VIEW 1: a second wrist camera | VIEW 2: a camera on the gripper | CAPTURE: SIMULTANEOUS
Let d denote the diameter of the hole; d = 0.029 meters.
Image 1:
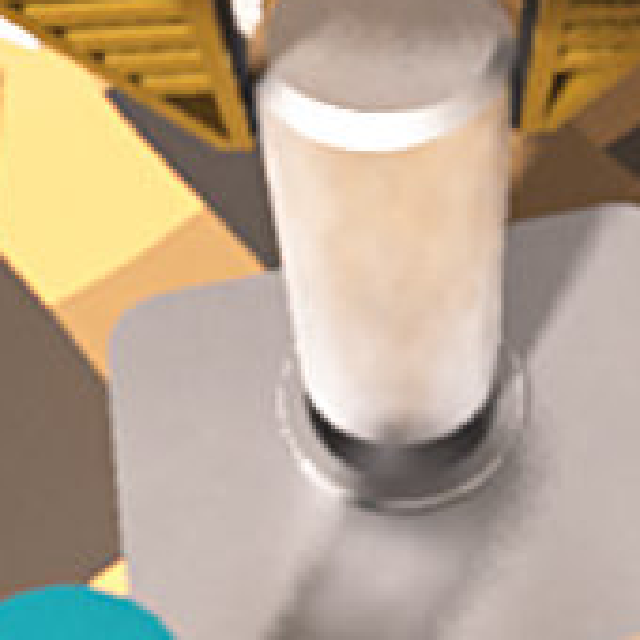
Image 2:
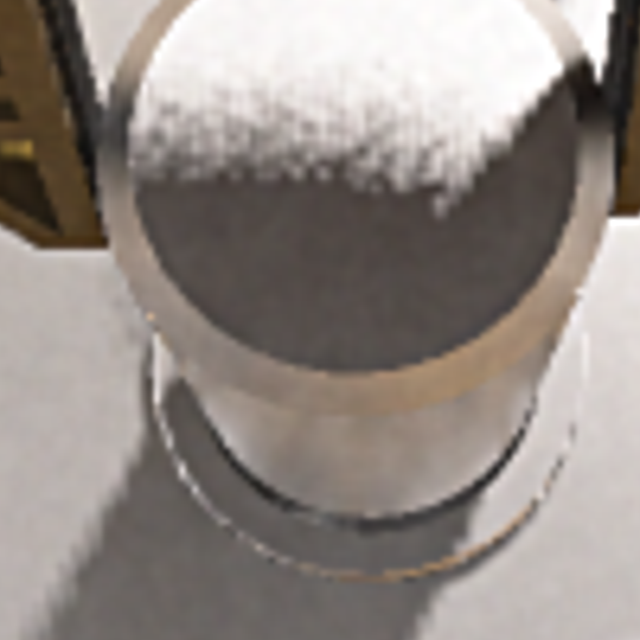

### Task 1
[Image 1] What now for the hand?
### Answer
It's lined up and straight, so push it straight in.

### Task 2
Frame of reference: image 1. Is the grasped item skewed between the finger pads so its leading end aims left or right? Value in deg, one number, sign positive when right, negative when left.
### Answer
0
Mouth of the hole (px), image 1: [401, 390]
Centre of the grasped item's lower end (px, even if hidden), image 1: [399, 363]
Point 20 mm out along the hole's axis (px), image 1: [397, 318]
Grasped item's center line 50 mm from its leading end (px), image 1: [386, 136]
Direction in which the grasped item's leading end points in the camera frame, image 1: [0.04, 0.63, 0.78]
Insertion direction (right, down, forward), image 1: [0.05, 0.62, 0.78]
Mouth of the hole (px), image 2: [368, 361]
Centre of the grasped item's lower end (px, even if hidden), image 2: [368, 346]
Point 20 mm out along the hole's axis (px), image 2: [366, 320]
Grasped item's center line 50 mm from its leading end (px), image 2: [359, 216]
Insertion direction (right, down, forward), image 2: [0.02, 0.17, 0.99]
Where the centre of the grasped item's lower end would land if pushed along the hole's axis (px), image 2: [369, 361]
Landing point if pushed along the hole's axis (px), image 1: [401, 390]
